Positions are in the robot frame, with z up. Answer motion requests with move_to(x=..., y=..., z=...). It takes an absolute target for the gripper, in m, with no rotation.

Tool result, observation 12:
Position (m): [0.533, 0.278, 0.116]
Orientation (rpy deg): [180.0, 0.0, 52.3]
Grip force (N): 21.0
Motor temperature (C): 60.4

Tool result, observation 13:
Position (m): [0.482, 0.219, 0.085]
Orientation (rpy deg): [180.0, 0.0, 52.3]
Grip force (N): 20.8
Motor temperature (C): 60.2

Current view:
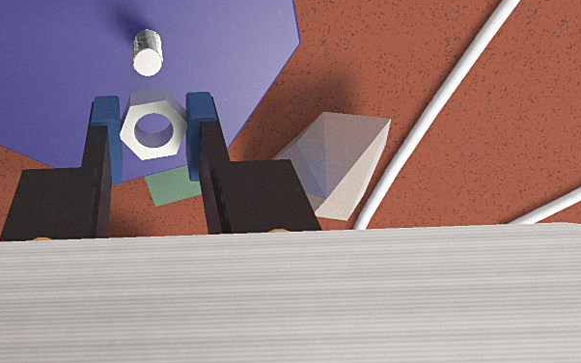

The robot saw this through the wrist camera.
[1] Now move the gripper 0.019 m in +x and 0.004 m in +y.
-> move_to(x=0.501, y=0.223, z=0.085)
